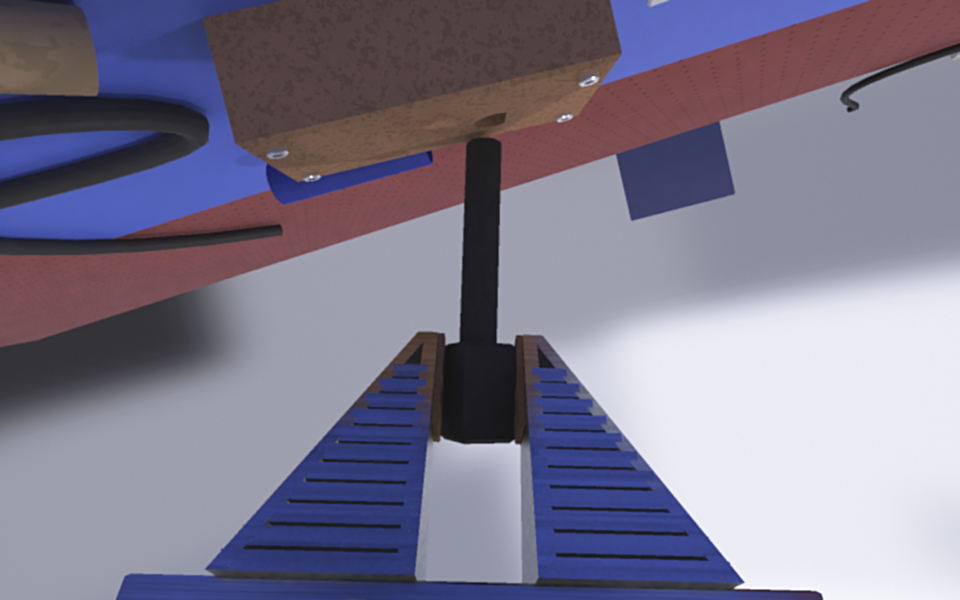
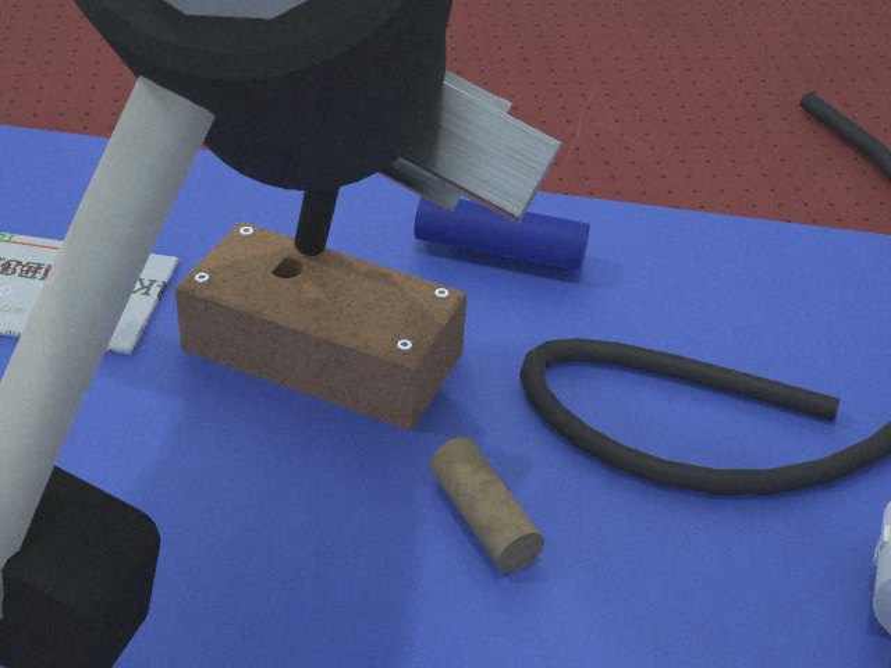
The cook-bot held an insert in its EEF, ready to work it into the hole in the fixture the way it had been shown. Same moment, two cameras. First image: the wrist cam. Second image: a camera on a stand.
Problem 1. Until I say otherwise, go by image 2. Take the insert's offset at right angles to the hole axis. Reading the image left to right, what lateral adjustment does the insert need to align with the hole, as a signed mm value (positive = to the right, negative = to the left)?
-6.8 mm
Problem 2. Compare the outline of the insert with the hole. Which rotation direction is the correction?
Counterclockwise
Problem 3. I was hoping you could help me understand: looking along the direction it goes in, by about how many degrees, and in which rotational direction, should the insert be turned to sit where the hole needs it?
25° counterclockwise
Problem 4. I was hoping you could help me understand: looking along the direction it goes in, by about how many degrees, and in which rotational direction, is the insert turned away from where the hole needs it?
25° clockwise
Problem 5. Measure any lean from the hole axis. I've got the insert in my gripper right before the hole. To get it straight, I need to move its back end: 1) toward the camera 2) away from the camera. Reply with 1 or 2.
2
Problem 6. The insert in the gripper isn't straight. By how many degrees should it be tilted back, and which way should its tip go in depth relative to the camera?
18°, tip toward the camera
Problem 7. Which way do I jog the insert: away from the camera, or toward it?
toward
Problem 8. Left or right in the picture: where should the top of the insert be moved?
Left
